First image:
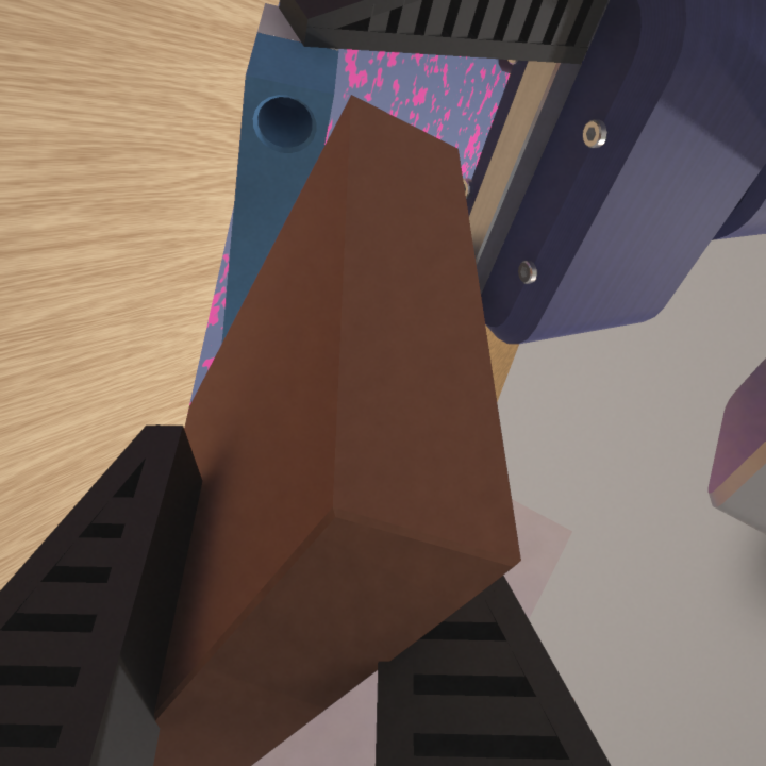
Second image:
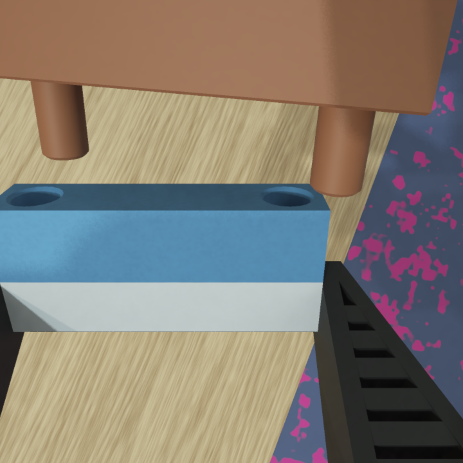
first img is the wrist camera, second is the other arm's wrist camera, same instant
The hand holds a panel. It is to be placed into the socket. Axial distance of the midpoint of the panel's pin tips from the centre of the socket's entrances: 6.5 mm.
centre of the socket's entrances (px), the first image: (268, 240)
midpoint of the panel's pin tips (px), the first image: (307, 244)
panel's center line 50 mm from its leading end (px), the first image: (279, 520)
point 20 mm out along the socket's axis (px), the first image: (254, 325)
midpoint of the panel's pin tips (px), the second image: (191, 170)
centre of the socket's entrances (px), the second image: (161, 196)
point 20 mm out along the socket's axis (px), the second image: (151, 71)
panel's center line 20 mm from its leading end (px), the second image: (190, 25)
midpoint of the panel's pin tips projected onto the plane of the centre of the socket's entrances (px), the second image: (192, 210)
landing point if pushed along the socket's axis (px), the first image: (310, 219)
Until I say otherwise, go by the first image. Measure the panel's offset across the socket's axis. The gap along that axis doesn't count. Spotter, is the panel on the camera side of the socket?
Yes
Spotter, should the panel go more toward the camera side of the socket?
No
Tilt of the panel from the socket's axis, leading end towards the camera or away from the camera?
away
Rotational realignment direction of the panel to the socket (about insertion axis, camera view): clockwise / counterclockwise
counterclockwise
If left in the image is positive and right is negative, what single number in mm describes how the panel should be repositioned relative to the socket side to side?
+6.2 mm
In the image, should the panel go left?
Yes
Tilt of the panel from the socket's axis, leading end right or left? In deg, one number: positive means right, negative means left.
-1
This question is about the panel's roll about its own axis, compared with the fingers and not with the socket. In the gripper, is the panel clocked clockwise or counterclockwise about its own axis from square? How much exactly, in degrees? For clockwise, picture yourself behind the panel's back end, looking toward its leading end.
clockwise, 28°
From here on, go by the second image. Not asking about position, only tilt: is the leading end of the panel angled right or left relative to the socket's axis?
left
